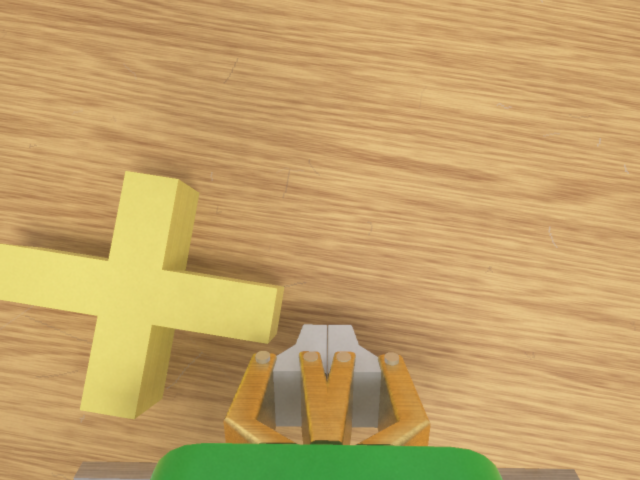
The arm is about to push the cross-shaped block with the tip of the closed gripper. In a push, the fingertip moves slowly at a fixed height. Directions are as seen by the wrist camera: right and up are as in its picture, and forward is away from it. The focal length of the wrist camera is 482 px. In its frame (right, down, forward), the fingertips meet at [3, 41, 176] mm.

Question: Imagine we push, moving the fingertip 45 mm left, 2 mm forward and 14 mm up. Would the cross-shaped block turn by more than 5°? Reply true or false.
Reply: false
